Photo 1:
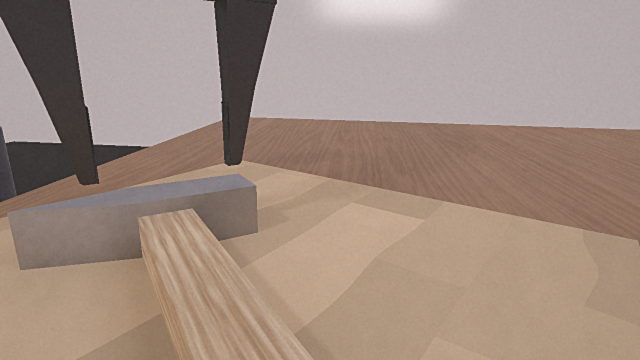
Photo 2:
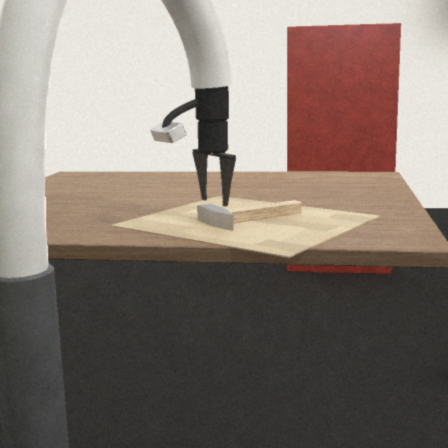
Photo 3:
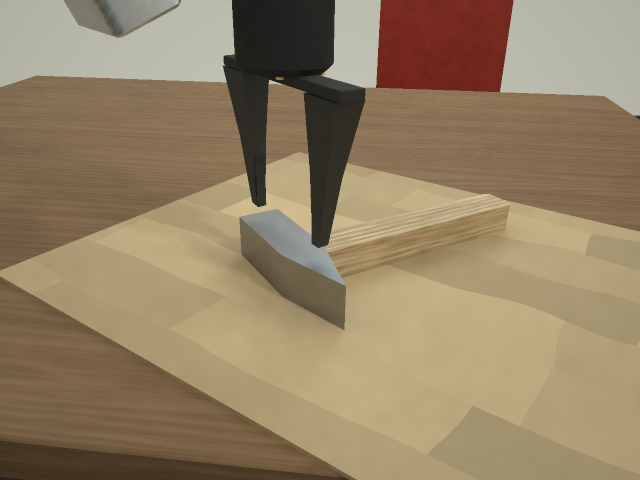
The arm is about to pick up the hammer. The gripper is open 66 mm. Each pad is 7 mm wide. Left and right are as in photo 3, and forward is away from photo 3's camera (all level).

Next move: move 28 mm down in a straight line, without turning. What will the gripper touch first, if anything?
The hammer
